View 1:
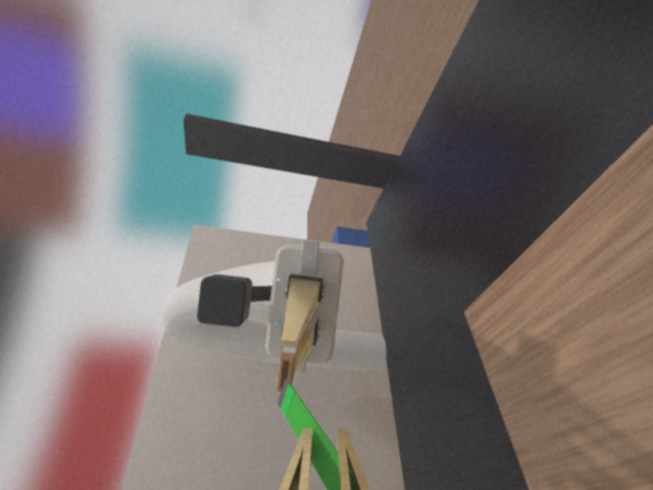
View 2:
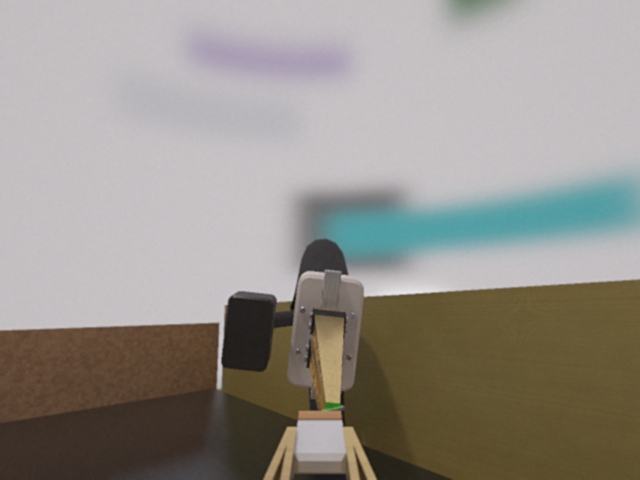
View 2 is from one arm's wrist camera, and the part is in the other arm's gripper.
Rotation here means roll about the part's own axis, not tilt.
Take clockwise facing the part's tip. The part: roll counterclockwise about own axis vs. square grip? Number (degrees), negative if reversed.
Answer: +19
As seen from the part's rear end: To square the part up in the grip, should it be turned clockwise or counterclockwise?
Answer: Counterclockwise
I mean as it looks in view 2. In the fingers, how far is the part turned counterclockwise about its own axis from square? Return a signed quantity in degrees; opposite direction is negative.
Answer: +19
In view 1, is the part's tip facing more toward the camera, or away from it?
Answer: Away
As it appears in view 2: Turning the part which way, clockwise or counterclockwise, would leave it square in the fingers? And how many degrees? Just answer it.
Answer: 19° clockwise
